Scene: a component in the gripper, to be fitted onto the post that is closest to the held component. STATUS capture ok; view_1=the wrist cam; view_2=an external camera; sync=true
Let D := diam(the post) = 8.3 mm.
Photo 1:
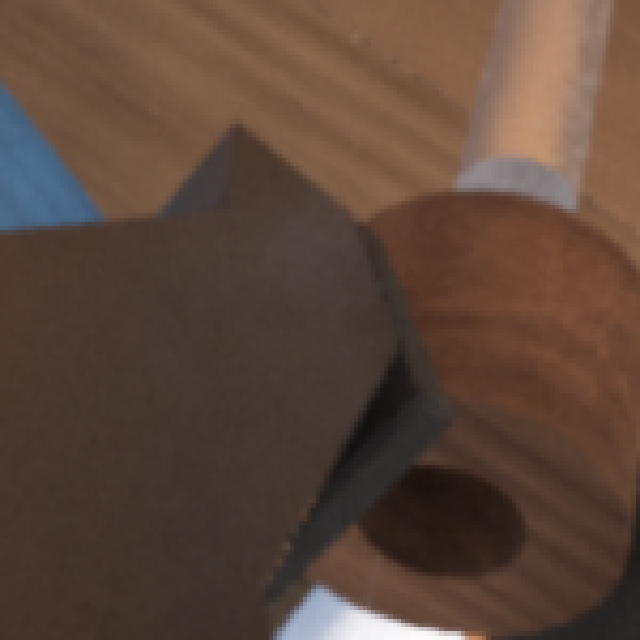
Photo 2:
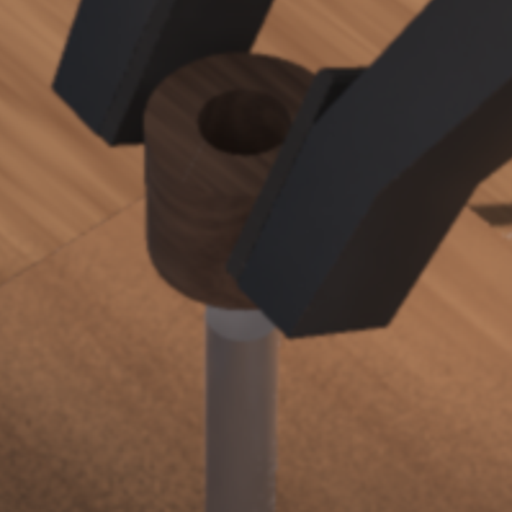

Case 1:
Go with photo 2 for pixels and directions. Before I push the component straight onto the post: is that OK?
Yes. It's lined up and straight, so slide it straight on.
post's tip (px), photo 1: (512, 205)
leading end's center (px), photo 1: (485, 316)
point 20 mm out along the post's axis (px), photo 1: (467, 412)
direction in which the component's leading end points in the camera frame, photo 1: [0.30, -0.71, 0.64]
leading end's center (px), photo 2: (242, 239)
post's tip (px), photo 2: (242, 312)
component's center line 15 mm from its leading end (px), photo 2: (244, 140)
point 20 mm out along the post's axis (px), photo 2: (245, 184)
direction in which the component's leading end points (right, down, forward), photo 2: [-0.03, 0.70, 0.72]
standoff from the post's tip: 11 mm
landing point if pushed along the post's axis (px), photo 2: (241, 311)
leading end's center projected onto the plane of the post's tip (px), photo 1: (510, 204)
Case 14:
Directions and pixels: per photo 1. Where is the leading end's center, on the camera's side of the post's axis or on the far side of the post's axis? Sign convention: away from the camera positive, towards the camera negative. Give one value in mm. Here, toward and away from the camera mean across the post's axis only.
0
